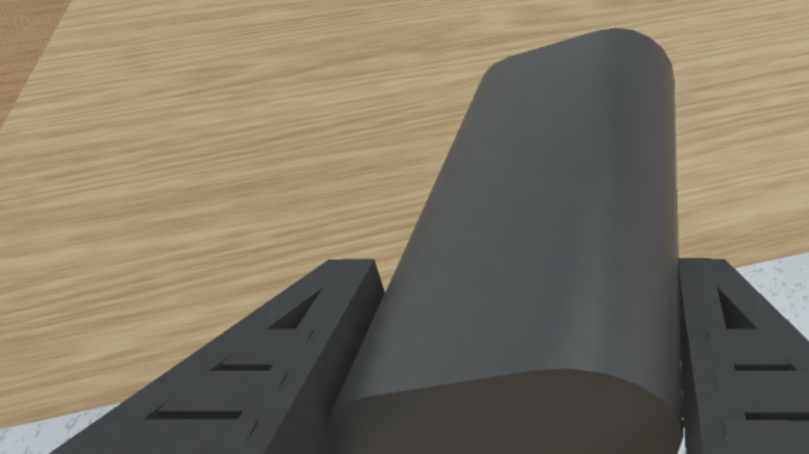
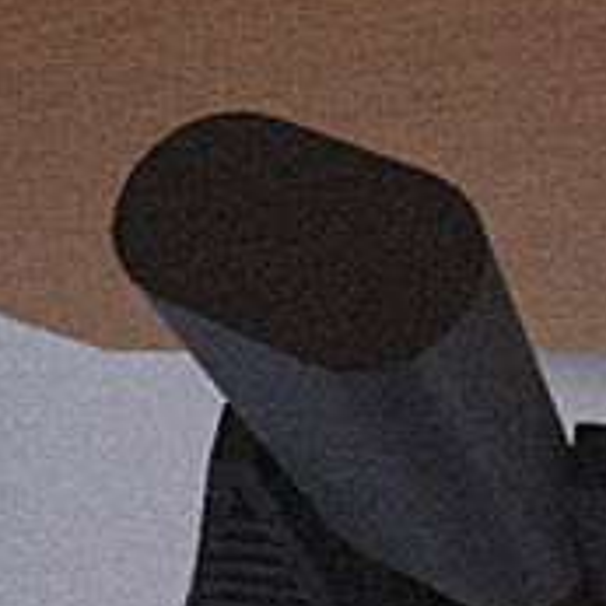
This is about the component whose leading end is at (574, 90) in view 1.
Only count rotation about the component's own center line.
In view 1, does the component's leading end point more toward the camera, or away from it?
Away

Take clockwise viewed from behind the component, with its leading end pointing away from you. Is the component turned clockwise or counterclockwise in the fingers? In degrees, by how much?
19.3° counterclockwise

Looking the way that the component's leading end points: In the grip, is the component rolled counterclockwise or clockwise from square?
Counterclockwise

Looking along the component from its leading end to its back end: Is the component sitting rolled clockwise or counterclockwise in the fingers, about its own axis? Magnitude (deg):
19.3° clockwise
